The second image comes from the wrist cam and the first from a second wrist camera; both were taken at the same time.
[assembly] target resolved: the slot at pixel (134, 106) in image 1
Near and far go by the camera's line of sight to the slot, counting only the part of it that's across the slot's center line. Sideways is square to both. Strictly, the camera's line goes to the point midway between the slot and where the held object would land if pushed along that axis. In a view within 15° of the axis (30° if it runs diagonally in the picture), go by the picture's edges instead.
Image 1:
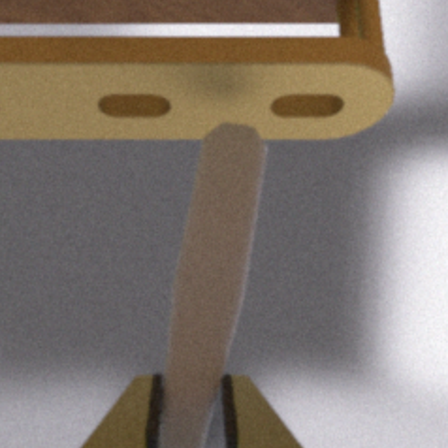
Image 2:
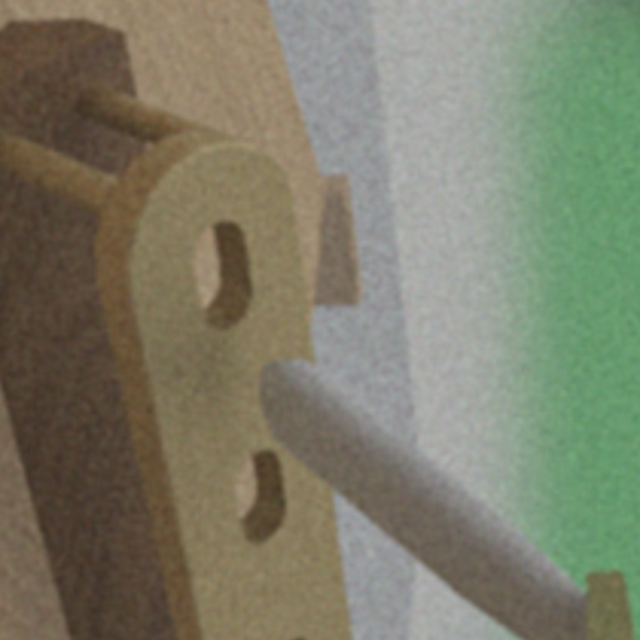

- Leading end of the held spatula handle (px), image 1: x=237, y=129
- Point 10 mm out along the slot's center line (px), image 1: x=133, y=147
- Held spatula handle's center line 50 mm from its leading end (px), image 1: x=197, y=352
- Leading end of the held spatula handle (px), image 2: x=270, y=385
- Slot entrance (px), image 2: x=261, y=497
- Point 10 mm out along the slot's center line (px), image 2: x=310, y=527
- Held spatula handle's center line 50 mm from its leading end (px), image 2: x=555, y=617
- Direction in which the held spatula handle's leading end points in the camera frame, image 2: [-0.71, -0.46, 0.53]
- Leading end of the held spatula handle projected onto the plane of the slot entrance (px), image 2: x=242, y=370
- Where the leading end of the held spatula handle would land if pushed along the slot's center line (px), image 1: x=236, y=107
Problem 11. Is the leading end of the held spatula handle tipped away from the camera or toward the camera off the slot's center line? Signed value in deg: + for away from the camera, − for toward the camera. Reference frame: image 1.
4
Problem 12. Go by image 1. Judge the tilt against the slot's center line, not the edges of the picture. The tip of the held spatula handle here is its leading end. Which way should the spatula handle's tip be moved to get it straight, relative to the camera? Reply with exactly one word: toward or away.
toward
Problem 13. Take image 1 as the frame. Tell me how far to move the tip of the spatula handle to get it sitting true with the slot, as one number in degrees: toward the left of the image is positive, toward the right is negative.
10°
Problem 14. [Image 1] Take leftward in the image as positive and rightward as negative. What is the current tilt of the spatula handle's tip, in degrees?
-10°
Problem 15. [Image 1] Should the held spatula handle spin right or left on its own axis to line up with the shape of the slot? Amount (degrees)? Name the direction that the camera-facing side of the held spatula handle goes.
0 deg
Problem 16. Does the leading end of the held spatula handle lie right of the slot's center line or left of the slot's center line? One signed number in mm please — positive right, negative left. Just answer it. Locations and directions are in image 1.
21.8
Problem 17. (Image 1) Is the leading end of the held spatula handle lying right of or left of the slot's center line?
Right
